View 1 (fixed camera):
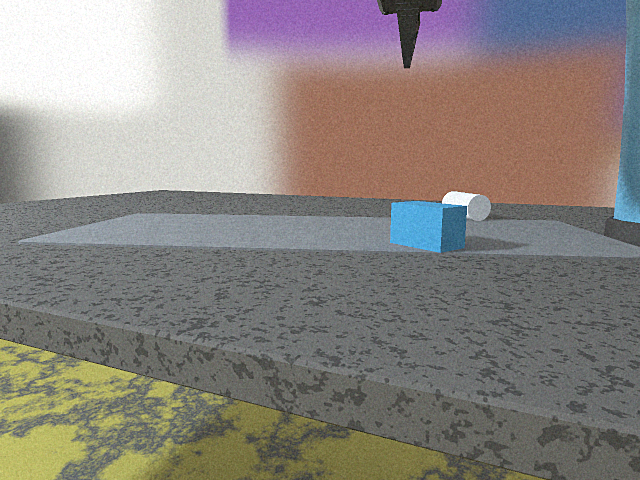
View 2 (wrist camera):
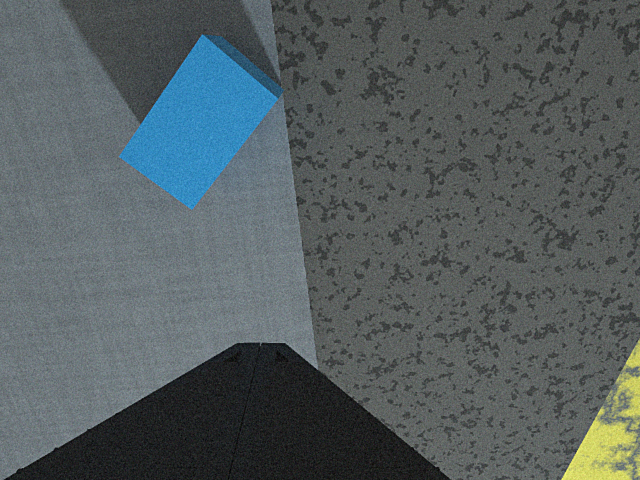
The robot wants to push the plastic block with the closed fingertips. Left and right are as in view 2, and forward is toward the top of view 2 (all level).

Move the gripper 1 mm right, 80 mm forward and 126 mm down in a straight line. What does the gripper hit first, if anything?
Nothing
